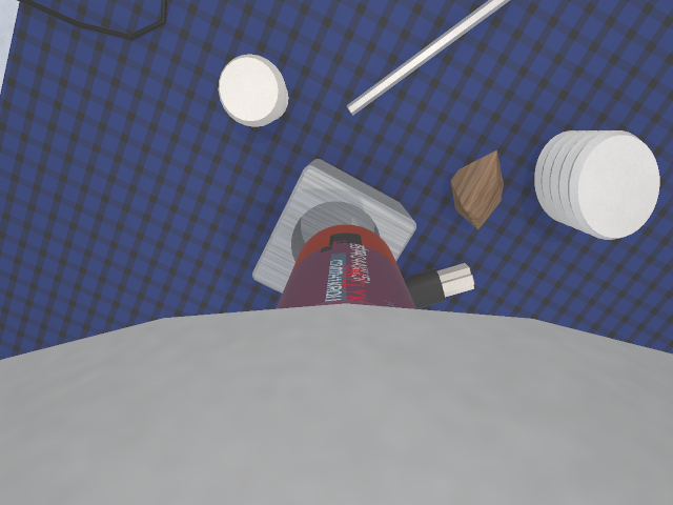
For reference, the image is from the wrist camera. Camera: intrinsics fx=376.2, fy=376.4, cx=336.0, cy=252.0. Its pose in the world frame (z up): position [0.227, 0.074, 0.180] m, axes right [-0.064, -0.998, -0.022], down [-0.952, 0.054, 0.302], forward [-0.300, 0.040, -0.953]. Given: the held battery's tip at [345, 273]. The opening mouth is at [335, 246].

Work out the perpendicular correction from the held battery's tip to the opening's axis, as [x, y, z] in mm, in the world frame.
[2.7, 3.6, 0.0]
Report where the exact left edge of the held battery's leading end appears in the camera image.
[295, 271]
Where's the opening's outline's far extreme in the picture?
[334, 287]
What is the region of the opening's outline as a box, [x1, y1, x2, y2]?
[291, 201, 380, 287]
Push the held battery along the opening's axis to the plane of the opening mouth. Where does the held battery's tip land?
[345, 252]
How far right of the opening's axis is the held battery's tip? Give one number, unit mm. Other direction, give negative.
3.8
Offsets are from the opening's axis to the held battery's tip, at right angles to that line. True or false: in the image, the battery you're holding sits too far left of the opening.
False
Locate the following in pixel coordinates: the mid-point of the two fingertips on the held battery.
[345, 333]
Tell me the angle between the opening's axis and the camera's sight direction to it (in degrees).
17
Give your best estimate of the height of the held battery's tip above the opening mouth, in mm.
23.5
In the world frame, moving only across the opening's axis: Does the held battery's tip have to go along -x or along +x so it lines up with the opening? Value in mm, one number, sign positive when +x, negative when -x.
2.7
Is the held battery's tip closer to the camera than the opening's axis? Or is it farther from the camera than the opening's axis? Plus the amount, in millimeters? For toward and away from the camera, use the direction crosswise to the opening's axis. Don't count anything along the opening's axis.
2.3 mm farther
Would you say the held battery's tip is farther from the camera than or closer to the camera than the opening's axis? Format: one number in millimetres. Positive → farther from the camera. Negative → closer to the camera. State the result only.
2.3
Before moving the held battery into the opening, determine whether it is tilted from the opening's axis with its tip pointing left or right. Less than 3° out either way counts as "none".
none
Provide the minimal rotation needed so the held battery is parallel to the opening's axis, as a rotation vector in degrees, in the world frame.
[0, -2, 0]
